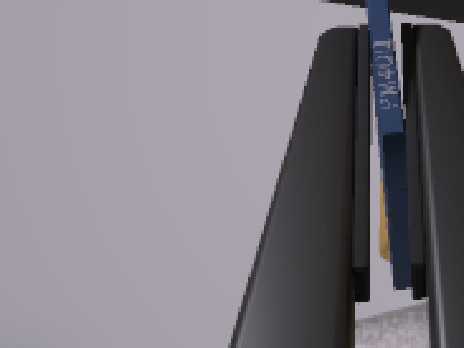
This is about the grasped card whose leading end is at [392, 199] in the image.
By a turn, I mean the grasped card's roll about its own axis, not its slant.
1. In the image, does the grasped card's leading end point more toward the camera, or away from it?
away

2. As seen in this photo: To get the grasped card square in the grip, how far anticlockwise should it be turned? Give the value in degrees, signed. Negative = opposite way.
-4
